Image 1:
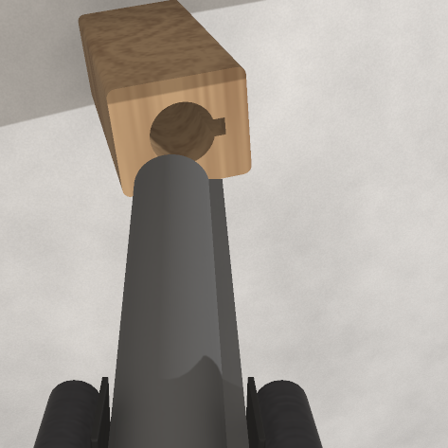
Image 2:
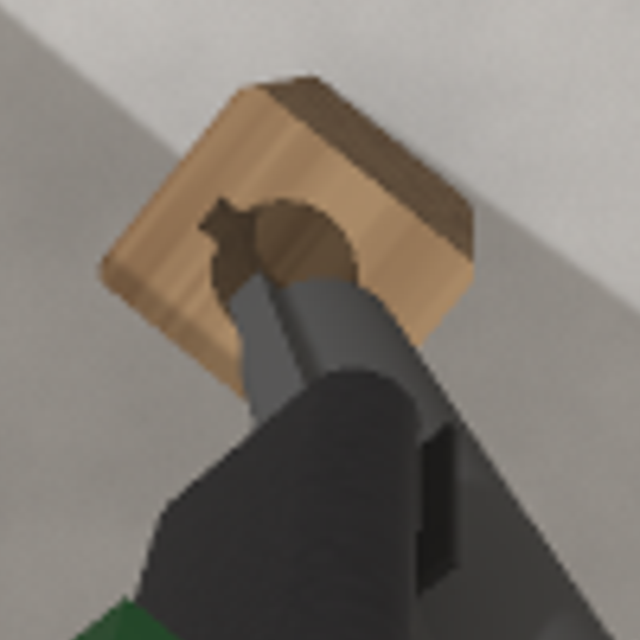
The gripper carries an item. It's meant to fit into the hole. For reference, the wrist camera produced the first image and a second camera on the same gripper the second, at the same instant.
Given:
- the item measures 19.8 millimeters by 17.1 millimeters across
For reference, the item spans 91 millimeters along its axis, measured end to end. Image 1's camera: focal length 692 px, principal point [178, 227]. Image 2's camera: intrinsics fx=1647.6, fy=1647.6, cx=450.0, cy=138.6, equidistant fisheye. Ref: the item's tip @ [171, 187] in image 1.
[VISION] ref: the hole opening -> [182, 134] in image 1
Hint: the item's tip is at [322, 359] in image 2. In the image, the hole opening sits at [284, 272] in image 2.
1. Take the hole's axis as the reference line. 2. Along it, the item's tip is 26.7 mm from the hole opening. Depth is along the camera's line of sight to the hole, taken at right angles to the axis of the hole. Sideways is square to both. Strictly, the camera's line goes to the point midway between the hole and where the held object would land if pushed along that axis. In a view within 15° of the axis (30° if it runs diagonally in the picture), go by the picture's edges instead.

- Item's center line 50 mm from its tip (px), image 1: [169, 348]
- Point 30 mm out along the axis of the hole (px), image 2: [251, 313]
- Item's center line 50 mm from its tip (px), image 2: [408, 545]
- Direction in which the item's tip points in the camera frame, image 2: [-0.20, -0.15, 0.97]
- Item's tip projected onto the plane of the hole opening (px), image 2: [341, 317]
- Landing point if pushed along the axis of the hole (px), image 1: [150, 141]

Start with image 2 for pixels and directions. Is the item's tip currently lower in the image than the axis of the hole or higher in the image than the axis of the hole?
Lower

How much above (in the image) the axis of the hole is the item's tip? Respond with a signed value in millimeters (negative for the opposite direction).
-5

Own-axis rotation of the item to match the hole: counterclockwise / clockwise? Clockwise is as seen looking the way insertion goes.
Counterclockwise

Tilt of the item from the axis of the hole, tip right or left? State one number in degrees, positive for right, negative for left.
-12

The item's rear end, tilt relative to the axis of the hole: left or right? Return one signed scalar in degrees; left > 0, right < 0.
-12

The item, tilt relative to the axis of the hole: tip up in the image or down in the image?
Up

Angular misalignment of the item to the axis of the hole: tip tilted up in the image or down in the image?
Up

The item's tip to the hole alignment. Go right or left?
Left

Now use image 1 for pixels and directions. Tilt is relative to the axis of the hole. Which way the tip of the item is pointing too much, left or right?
It points too much to the right.

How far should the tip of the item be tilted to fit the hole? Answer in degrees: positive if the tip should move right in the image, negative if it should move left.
-13°
